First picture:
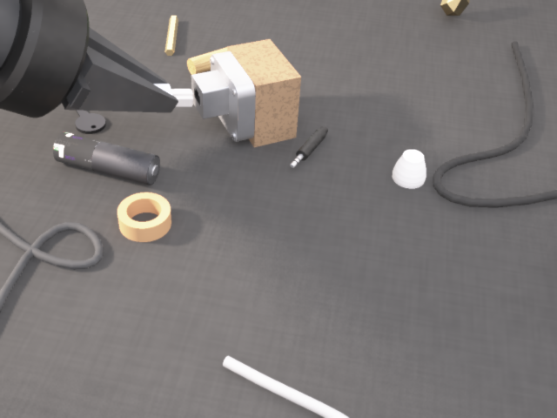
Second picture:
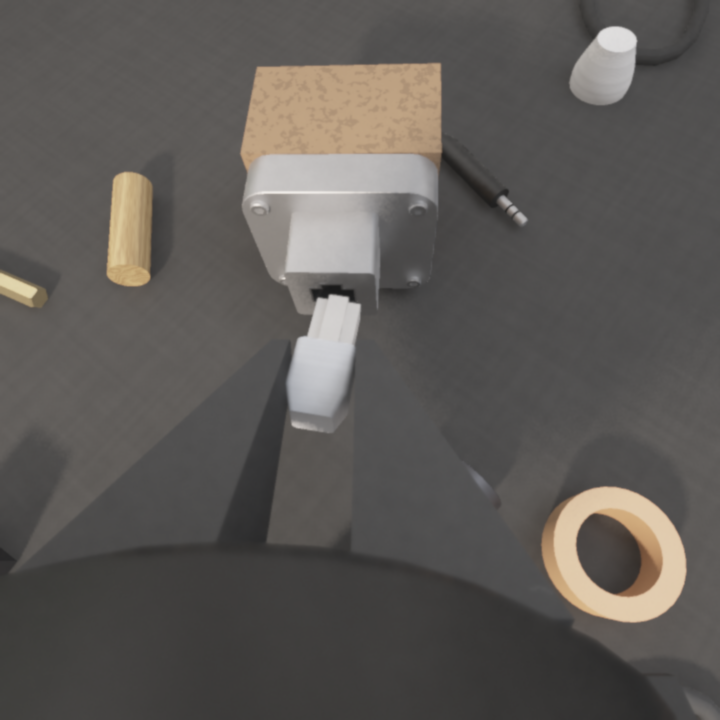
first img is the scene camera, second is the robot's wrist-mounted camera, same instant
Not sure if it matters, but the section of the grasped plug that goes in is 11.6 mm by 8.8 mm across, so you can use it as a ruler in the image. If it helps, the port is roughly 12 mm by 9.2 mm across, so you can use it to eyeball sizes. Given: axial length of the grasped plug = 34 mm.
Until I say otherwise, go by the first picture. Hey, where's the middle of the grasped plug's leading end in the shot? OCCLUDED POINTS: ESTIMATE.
(191, 97)

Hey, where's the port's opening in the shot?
(197, 97)

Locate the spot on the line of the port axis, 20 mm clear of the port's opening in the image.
(170, 102)

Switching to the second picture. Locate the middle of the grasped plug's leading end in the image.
(339, 307)

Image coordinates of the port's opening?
(333, 295)

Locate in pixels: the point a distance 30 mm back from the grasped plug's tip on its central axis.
(315, 405)

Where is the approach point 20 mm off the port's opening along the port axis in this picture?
(327, 360)

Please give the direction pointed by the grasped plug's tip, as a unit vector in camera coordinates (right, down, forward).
[0.17, -0.85, 0.50]

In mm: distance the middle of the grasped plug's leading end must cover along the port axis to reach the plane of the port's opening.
5.2 mm

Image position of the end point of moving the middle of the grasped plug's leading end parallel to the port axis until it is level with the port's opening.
(340, 291)

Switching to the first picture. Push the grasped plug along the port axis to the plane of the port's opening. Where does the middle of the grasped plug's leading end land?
(198, 96)

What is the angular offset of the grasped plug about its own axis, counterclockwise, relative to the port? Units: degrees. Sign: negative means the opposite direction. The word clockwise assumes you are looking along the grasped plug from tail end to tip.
-4

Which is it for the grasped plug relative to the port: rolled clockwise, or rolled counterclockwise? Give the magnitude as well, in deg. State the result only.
Clockwise, 4 degrees

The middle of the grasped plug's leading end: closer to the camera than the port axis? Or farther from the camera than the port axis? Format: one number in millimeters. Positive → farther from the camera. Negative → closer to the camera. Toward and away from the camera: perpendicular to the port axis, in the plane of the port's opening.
-3.2

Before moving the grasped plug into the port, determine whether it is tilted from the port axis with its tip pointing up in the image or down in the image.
Down

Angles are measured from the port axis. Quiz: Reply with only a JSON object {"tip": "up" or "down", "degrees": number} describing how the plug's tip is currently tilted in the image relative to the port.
{"tip": "down", "degrees": 11}

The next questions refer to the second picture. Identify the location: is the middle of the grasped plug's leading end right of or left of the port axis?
Right

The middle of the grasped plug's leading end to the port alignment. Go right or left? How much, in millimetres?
Left, 2.0 mm
